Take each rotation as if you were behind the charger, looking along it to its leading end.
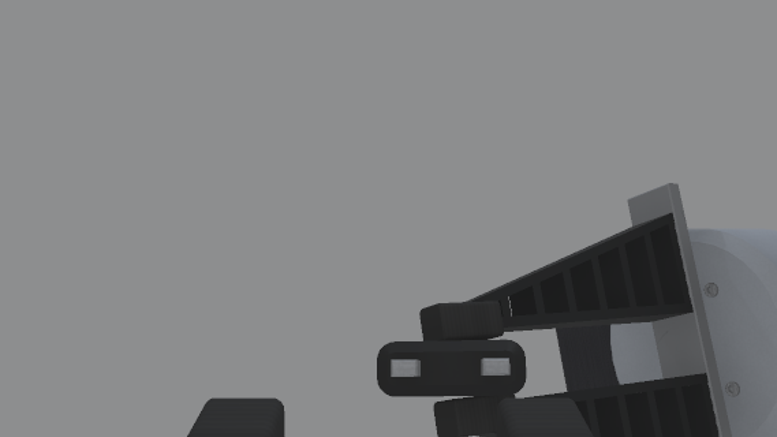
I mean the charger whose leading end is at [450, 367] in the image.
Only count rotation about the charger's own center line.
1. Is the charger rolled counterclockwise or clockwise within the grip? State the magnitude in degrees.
Counterclockwise, 8°

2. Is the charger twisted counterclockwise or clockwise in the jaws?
Counterclockwise
